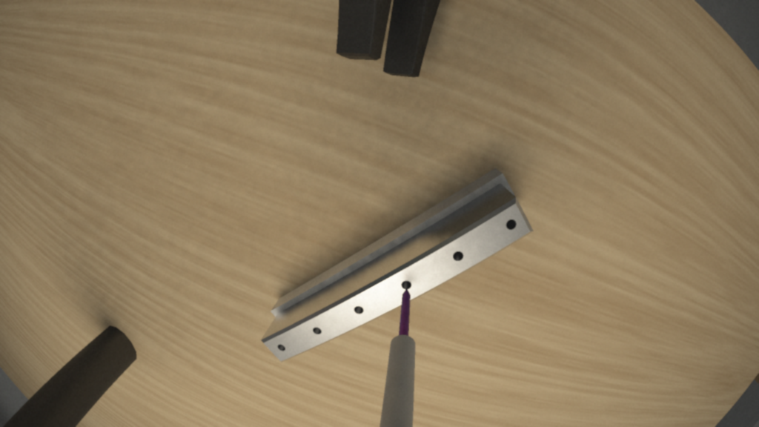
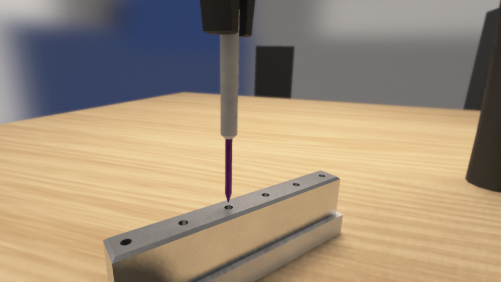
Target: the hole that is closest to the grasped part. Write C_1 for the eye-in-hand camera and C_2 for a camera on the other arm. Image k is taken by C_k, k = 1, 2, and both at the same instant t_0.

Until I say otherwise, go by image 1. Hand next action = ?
It's lined up and straight, so guide it straight in.
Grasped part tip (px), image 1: [406, 289]
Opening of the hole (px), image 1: [406, 285]
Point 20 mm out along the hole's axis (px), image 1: [404, 310]
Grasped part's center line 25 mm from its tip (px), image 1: [404, 323]
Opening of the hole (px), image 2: [228, 207]
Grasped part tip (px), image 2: [228, 202]
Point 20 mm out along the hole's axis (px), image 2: [228, 171]
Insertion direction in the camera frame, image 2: [-0.03, 0.96, 0.27]
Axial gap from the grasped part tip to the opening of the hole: 2.7 mm
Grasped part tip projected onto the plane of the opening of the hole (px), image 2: [228, 206]
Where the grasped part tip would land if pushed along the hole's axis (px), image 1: [406, 285]

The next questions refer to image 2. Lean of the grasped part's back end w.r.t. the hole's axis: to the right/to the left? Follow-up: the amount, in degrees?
0 degrees
